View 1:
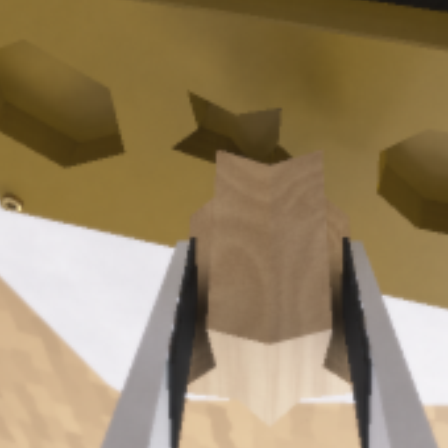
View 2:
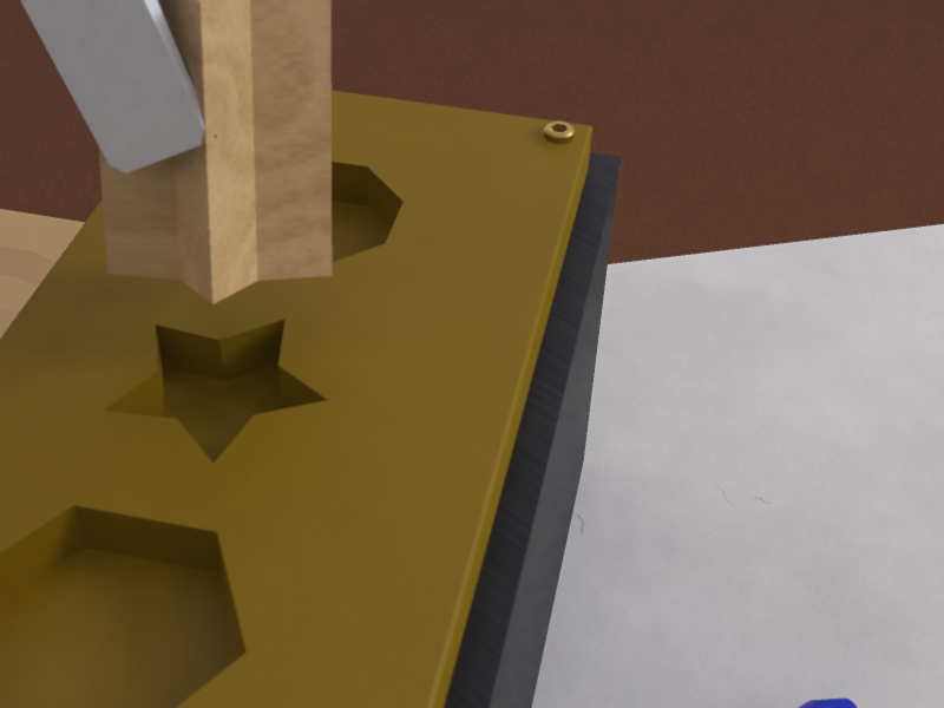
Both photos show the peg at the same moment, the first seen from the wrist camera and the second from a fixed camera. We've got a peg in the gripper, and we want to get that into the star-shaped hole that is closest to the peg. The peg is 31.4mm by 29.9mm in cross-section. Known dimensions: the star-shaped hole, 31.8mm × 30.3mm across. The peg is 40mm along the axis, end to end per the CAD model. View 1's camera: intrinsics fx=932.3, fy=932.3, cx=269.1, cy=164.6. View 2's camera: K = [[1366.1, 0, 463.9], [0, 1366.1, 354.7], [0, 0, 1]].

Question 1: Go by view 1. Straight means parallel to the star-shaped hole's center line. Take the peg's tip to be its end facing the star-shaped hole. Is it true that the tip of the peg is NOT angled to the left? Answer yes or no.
no

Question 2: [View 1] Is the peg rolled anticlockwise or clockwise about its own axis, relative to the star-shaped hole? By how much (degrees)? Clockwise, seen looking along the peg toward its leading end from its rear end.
2° clockwise

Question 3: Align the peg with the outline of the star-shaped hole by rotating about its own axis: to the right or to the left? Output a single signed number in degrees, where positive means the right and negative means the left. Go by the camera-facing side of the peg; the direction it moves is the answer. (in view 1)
-2

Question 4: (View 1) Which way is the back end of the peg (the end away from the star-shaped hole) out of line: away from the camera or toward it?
Toward it

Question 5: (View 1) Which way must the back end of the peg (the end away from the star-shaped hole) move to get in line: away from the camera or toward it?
Away from the camera

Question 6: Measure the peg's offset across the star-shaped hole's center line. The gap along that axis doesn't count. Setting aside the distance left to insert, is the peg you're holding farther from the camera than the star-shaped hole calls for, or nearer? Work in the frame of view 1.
Nearer

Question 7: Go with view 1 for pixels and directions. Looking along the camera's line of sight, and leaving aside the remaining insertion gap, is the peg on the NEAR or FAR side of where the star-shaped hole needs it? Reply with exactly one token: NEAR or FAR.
NEAR
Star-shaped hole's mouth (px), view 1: (238, 145)
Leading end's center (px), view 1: (269, 198)
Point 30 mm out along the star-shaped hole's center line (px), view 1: (188, 259)
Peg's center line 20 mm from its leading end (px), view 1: (269, 280)
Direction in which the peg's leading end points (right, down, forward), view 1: [0.00, -0.71, 0.71]
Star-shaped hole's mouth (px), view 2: (217, 381)
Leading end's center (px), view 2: (223, 262)
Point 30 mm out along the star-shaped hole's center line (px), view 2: (196, 212)
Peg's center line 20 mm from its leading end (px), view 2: (218, 127)
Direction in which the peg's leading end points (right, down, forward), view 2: [-0.04, 0.91, 0.40]
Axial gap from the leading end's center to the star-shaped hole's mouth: 13 mm
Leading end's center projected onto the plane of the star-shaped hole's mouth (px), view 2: (231, 332)
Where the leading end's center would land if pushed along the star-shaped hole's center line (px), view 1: (288, 149)
